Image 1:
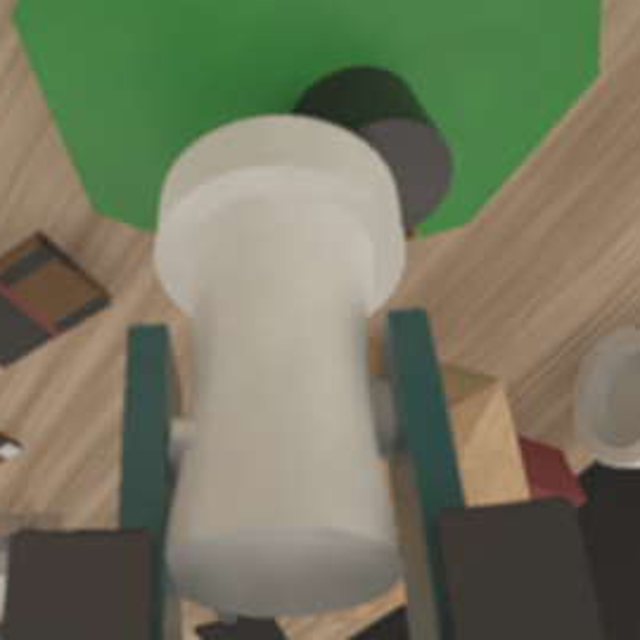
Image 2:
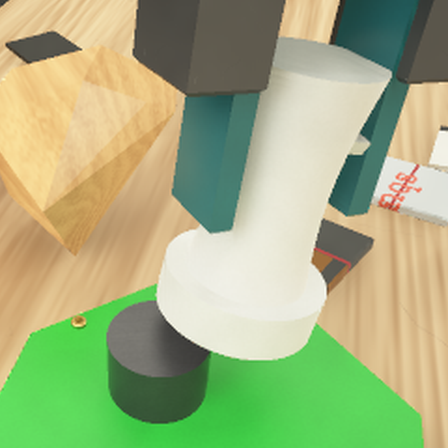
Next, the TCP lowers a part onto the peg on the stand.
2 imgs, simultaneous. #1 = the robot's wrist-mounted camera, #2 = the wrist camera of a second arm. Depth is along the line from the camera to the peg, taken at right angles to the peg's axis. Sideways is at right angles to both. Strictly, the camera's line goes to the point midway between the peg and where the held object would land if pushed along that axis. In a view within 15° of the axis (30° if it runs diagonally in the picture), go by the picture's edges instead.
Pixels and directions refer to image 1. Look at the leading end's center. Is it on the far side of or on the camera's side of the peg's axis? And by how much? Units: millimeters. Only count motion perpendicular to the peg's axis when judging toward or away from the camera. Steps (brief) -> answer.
Image 1: leading end at [279, 210], peg at [382, 184]
Image 2: leading end at [232, 307], peg at [158, 336]
Let g be the gap along the axis, d the offset away from image 1's camera, and s the offset to the right in image 1
s ≈ -17.2 mm
In image 1 it looks -3.5 mm out along the axis: 0.67 g + 0.74 d + 0.07 s = -3.5
In image 2 it looks 17.3 mm across the axis (right is positive): -0.68 d - 0.73 s = 17.3
Solving: g = 4.3 mm, d = -7.0 mm
Final answer: Camera's side, 7.0 mm
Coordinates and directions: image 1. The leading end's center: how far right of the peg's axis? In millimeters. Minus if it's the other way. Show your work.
Leading end at [279, 210], peg at [382, 184]
Gap along the axis ≈ 4.4 mm
Pushed straight on, it lands at [274, 194]
Its miss has a component of 104.5 px left
Scale that way ≈ 6.09 px/mm
Offset = 104.5 / 6.09 = 17.2 mm
Final answer: -17.2
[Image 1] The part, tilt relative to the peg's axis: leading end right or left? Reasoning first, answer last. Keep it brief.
Leading end at [279, 210]
50 mm back along its center line: [281, 496]
If it were straight, that would be at [365, 478]
The difference has a component of 85.2 px left
At about 8.42 px/mm, that's 85.2 / 8.42 = 10.1 mm
Its back end leans asin(10.1 / 50) = 12° that way, so its leading end points right
Final answer: Right
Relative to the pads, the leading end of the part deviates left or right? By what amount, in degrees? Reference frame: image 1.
Right, 3°
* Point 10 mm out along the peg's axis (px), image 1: [401, 222]
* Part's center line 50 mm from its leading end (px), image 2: [297, 110]
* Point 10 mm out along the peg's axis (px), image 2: [160, 306]
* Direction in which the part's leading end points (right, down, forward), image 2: [-0.12, 0.82, 0.56]
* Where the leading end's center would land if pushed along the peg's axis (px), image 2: [230, 320]
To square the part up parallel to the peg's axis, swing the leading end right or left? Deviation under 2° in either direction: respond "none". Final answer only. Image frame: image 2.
Right
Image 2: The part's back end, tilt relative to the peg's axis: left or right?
Right
